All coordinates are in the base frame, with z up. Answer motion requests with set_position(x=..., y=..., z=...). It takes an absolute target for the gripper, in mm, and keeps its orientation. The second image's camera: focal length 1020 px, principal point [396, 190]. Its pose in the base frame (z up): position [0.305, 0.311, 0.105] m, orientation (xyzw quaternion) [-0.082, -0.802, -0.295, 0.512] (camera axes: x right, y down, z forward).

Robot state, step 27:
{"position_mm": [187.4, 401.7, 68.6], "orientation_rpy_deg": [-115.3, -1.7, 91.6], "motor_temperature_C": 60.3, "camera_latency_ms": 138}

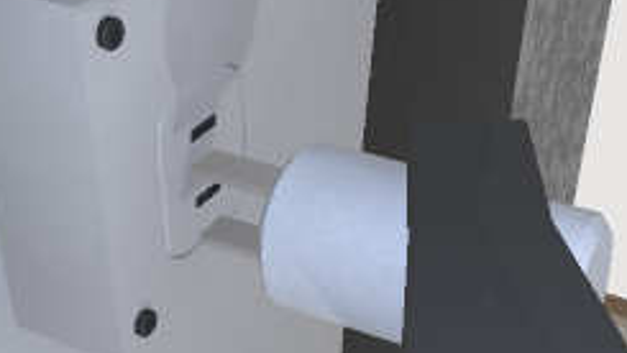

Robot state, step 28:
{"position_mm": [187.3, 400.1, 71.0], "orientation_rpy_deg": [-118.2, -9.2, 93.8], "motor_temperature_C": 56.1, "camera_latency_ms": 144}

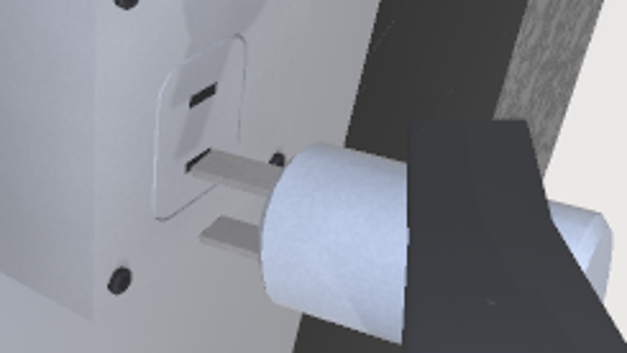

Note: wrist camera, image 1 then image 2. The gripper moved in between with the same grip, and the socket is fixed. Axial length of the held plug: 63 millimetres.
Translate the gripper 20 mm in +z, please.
set_position(x=187.3, y=400.1, z=91.0)
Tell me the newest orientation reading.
[-118.2, -9.2, 93.8]
